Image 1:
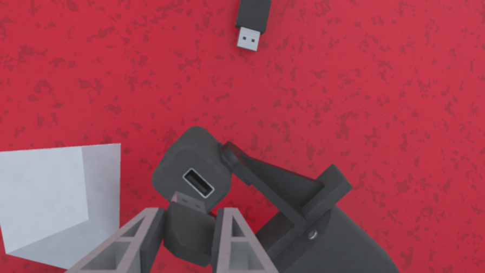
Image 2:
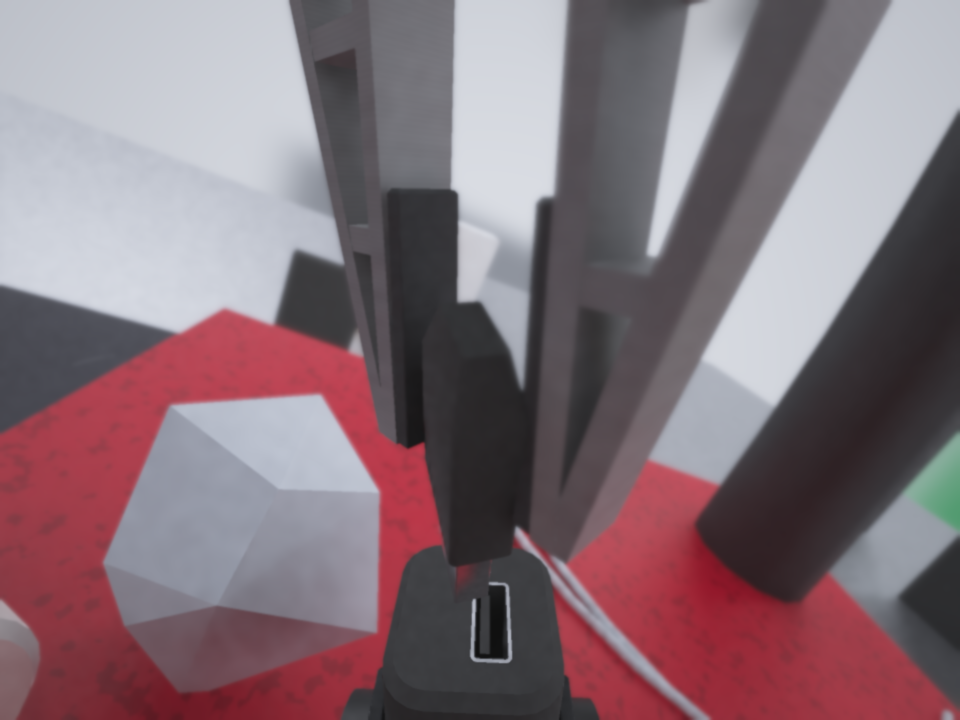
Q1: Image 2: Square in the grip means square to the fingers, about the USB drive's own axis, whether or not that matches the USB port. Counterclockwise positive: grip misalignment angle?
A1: -29°
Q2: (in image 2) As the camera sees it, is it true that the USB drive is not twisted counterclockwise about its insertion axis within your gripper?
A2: Yes
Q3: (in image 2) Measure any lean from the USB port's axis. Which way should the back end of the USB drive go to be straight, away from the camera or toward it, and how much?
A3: Away from the camera, 11 degrees.
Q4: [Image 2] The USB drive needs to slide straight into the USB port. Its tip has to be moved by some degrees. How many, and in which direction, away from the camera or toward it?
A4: 11 degrees, toward the camera.
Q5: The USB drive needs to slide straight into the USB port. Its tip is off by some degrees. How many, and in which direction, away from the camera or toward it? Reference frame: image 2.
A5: 11 degrees, away from the camera.
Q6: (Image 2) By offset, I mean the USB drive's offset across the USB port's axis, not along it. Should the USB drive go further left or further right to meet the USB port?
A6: right
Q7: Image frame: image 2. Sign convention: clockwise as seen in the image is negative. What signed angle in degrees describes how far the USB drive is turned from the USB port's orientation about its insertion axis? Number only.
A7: 17
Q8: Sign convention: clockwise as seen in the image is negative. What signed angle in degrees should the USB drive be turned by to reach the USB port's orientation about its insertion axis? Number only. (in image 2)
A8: -17
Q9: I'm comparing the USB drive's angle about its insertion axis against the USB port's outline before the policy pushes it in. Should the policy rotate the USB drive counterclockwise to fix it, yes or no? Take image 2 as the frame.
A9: No.
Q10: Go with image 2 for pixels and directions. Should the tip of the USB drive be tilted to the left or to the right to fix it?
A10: The tip should be tilted to the right.
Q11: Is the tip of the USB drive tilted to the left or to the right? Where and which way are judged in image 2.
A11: The tip is tilted to the left.
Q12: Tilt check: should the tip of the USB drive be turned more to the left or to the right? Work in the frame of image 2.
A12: right
